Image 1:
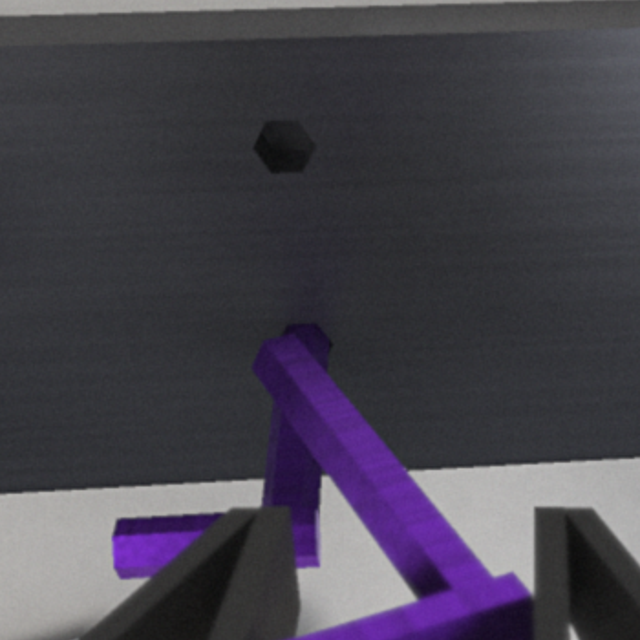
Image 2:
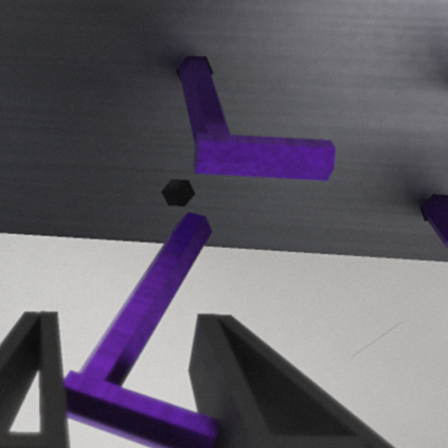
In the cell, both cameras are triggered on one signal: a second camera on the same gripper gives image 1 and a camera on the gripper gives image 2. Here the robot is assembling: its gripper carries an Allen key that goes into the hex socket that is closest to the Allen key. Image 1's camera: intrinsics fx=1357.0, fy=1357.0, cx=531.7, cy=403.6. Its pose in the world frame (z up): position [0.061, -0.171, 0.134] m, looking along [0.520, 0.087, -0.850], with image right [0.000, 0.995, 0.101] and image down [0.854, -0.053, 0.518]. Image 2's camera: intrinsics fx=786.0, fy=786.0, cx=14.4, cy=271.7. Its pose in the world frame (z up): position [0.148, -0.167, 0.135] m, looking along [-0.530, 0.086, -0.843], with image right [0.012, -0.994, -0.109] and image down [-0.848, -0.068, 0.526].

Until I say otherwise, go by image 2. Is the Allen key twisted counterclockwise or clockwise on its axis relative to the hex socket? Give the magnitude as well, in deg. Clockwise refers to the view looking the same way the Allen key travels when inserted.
0°

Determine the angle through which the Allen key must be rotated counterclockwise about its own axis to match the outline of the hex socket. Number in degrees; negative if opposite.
0

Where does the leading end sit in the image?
[195, 226]

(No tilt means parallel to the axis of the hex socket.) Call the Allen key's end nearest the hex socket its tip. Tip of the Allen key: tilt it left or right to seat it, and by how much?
Left by 21°

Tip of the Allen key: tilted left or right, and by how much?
Right by 21°

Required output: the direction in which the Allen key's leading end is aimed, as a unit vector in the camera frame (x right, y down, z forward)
[0.46, -0.51, 0.73]

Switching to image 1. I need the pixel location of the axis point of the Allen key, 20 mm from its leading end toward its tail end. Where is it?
[392, 505]

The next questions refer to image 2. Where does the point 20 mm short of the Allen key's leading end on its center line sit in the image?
[135, 323]

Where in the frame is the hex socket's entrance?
[178, 192]

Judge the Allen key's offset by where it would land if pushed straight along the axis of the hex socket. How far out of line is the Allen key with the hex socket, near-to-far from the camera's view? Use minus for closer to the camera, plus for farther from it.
-6.4 mm

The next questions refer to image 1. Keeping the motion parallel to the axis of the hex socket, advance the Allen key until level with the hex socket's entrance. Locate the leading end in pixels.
[295, 224]

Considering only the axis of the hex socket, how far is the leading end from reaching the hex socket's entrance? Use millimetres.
22.1 mm

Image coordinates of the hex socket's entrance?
[284, 147]

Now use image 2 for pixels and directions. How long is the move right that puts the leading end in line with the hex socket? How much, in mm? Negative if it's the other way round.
-1.4

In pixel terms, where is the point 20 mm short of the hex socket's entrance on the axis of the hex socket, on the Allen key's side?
[189, 265]

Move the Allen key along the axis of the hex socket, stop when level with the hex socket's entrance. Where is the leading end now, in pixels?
[181, 150]

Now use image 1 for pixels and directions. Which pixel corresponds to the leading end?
[280, 359]

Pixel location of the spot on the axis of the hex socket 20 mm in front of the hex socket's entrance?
[268, 257]

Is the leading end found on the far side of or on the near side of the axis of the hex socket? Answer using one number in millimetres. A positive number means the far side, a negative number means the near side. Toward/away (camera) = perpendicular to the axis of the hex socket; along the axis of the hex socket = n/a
+6.3

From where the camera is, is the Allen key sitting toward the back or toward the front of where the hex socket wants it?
back
